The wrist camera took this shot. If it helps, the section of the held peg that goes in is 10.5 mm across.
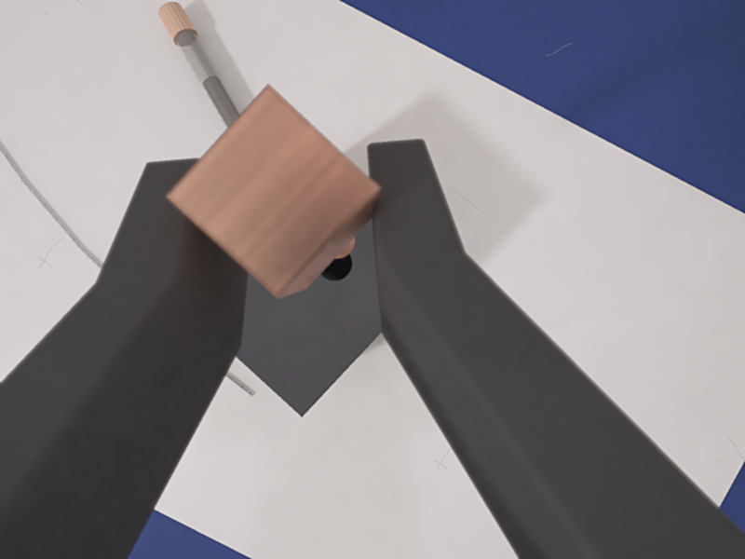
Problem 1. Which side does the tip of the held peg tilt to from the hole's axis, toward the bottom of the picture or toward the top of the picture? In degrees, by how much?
0°
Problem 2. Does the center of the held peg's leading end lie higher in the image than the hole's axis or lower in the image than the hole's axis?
Higher
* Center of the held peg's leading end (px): [336, 240]
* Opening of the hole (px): [334, 263]
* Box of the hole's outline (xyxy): [316, 245, 352, 280]
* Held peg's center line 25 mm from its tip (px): [327, 233]
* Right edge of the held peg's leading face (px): [355, 240]
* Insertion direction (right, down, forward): [0.00, -0.03, 1.00]
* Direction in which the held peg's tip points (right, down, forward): [0.00, -0.03, 1.00]
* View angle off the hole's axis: 5°
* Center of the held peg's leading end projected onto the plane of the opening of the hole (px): [345, 246]
